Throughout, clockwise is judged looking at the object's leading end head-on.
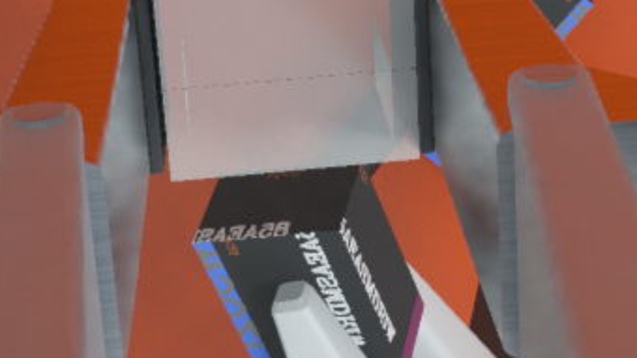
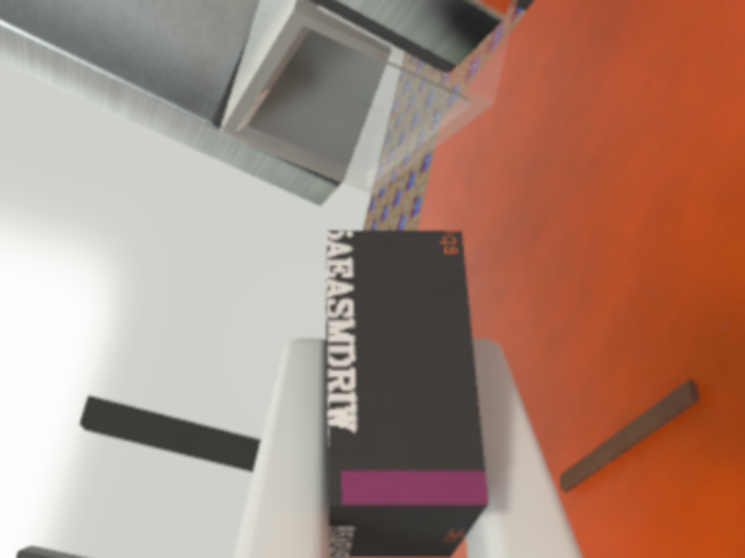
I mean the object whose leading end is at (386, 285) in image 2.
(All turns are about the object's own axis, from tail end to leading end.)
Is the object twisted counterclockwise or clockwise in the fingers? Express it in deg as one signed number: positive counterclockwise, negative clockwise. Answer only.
0
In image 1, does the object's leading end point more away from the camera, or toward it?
toward
